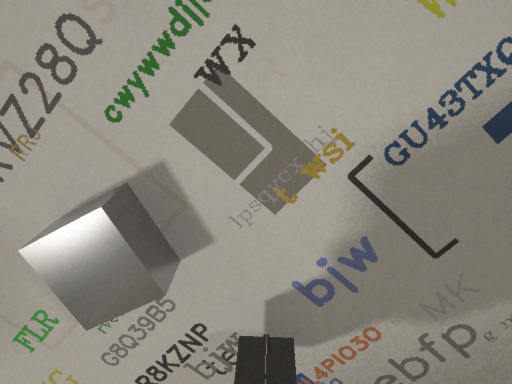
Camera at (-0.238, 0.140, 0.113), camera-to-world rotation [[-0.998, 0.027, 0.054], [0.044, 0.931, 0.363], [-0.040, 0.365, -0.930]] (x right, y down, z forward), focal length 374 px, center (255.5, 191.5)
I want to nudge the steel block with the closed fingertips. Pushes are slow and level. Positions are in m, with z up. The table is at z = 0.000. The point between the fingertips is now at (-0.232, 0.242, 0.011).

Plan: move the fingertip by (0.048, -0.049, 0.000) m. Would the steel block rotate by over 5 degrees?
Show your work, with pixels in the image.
The push goes from (265, 357) to (106, 237).
In the image, it goes mostly left.
The center of mass is at (106, 256).
The push's line passes above the center of mass.
Pushing left, above the center of mass, turns it counterclockwise.
Answer: Yes
